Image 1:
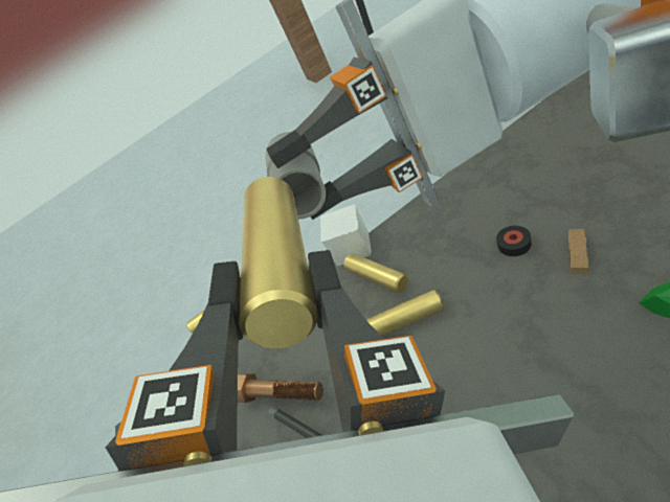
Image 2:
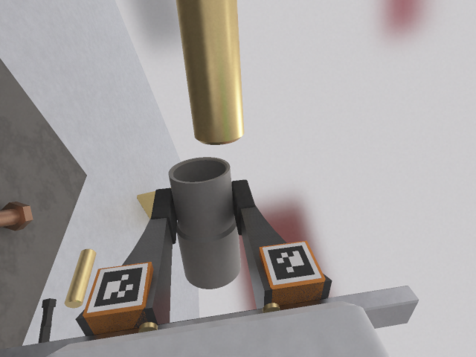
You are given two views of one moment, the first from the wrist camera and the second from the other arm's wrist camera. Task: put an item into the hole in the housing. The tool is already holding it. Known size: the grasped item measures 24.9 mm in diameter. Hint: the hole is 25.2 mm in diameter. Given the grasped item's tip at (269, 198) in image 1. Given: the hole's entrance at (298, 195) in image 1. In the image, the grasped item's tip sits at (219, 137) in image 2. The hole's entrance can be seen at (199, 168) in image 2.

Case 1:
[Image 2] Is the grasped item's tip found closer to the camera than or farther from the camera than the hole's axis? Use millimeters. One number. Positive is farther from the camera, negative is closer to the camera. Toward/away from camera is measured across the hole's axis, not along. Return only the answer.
+12
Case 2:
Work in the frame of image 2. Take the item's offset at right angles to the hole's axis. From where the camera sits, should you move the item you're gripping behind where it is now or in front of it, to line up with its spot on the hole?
In front
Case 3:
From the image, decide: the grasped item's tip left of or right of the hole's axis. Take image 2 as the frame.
right
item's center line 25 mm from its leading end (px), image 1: (271, 221)
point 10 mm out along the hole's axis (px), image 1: (300, 203)
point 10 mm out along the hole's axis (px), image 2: (196, 149)
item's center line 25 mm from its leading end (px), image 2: (214, 86)
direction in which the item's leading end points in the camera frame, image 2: [0.07, 0.89, 0.44]
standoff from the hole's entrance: 10 mm
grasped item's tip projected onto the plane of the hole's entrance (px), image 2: (221, 157)
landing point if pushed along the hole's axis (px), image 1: (268, 189)
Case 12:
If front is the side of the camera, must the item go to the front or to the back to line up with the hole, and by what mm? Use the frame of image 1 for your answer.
To the back, 6 mm.
